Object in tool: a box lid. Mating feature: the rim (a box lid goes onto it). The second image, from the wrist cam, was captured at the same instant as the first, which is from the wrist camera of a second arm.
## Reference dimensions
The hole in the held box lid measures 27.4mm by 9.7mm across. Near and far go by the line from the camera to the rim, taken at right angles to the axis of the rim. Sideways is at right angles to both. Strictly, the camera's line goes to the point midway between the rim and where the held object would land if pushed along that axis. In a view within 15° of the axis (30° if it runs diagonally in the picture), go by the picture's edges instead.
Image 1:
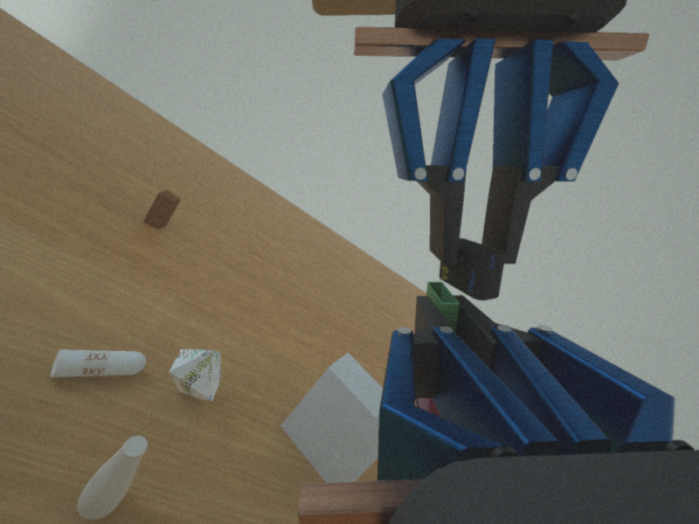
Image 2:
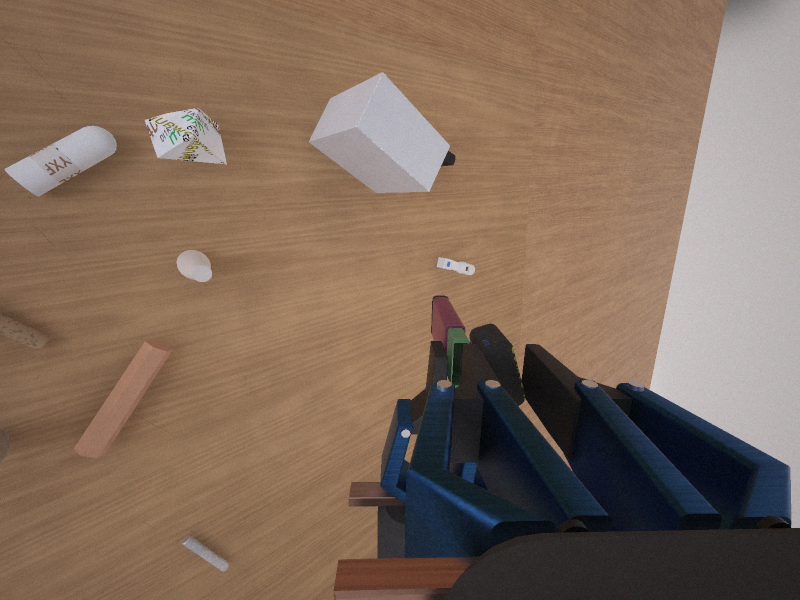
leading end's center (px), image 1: (466, 286)
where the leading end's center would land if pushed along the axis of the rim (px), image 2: (489, 354)
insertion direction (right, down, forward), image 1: [0.00, 0.95, 0.30]
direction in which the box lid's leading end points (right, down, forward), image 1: [0.00, 0.95, 0.30]
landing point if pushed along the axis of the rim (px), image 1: (466, 287)
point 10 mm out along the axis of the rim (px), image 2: (464, 374)
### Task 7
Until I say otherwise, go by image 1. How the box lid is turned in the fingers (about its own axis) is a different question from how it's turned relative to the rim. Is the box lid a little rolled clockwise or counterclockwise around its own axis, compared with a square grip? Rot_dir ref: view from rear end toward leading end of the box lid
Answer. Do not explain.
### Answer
counterclockwise
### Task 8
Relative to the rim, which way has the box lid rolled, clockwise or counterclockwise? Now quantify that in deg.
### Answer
19° counterclockwise
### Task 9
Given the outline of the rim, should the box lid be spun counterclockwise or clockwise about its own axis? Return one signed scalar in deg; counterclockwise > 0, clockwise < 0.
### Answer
-19
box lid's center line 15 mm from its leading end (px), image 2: (499, 370)
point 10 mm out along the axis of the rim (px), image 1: (444, 272)
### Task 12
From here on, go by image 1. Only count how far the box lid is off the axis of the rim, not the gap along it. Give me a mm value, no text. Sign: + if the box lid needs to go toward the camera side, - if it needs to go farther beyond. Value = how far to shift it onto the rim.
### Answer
10
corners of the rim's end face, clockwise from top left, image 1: (426, 281), (441, 281), (460, 304), (442, 304)
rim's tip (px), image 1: (442, 291)
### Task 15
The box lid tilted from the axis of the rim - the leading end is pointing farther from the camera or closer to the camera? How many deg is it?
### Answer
0°
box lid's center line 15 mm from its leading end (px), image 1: (470, 257)
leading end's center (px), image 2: (489, 355)
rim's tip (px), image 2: (459, 364)
